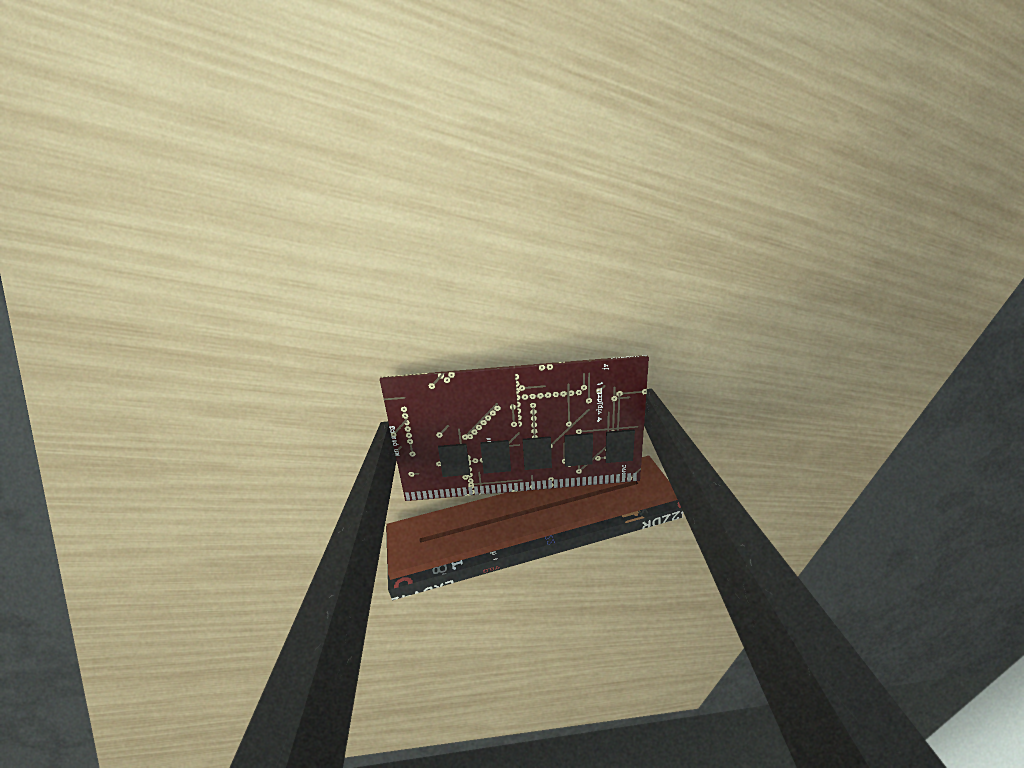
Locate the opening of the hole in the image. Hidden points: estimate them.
(532, 510)

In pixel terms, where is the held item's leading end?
(523, 489)

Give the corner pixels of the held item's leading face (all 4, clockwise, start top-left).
(411, 498), (633, 478), (634, 481), (410, 501)

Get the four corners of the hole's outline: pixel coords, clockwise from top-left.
(423, 537), (632, 481), (634, 484), (424, 541)

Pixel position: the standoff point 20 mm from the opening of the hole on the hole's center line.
(527, 469)

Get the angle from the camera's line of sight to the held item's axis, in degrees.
50 degrees

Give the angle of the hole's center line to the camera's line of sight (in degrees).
43 degrees

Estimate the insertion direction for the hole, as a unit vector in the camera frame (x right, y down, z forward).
[0.11, 0.84, 0.53]

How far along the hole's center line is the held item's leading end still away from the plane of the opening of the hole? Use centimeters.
1.16 cm

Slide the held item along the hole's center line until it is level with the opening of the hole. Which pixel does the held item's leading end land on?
(526, 512)

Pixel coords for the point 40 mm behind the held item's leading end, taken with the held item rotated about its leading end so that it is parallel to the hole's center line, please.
(510, 396)

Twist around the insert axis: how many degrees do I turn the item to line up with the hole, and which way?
10°, counterclockwise

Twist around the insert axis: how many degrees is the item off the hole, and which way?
10°, clockwise

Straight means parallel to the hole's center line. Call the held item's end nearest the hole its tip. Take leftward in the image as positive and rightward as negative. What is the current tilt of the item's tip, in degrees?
3°

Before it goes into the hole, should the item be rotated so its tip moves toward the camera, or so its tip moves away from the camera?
It should be rotated so its tip moves away from the camera.

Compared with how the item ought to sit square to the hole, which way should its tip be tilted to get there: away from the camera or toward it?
Away from the camera

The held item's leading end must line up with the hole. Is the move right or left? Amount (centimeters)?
Right, 0.24 cm

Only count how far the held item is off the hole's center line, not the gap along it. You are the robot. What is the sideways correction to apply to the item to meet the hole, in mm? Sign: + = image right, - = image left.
+2.4 mm

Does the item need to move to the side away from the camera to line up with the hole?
Yes

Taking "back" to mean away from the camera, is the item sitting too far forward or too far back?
too far forward
